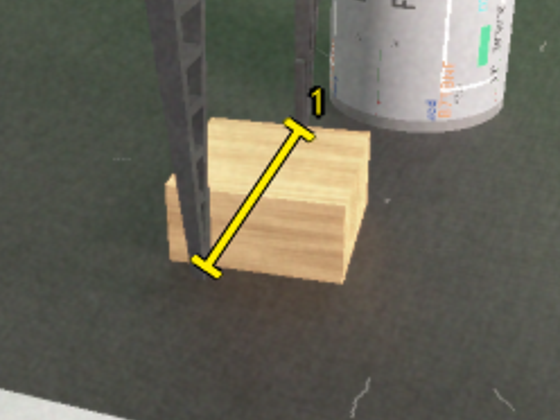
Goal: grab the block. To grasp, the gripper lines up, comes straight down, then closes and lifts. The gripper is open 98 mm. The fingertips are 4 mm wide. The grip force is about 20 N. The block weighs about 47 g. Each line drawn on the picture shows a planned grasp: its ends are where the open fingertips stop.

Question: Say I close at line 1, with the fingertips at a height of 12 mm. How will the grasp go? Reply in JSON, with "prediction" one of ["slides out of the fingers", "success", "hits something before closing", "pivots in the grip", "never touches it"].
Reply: {"prediction": "success"}
